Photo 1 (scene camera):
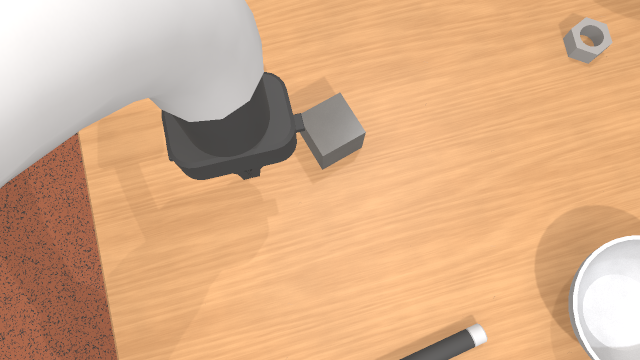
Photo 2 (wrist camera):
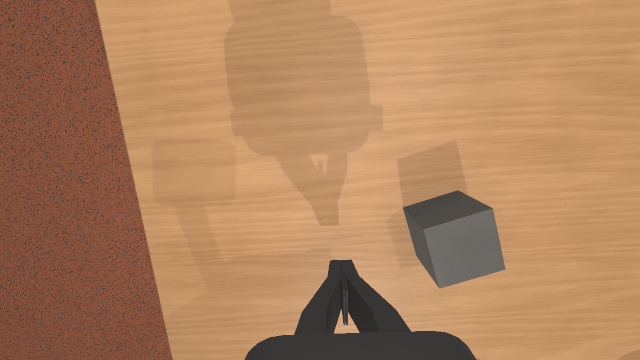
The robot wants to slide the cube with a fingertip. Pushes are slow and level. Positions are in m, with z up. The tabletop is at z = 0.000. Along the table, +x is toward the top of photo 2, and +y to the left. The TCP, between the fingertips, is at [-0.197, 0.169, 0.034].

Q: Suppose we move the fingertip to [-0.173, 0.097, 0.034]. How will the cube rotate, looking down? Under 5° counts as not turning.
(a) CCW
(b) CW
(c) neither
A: b

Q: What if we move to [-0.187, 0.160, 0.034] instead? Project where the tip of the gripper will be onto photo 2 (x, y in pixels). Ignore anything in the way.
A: [356, 260]
